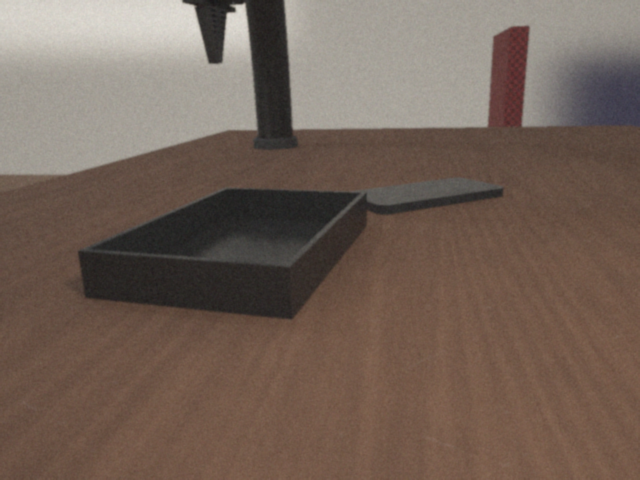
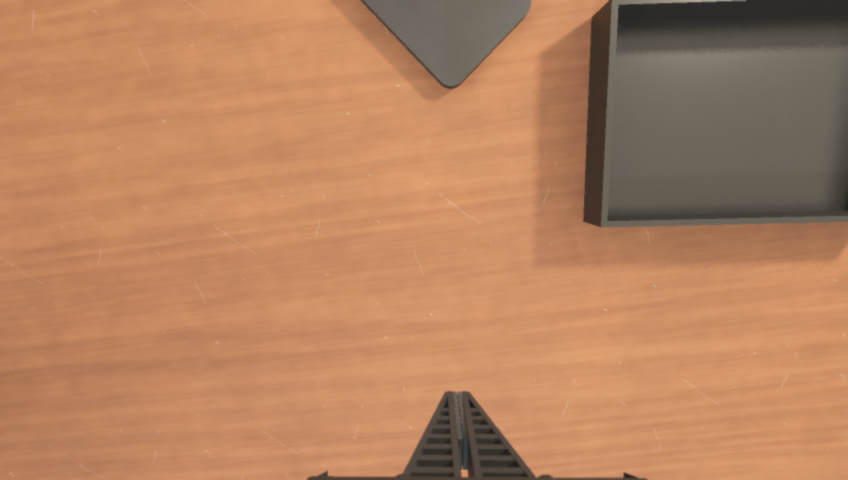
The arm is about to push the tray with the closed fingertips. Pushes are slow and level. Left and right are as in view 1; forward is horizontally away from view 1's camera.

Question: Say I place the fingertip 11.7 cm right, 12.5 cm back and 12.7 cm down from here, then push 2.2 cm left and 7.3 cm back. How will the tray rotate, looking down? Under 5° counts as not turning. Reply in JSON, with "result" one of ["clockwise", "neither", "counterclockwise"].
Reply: {"result": "clockwise"}
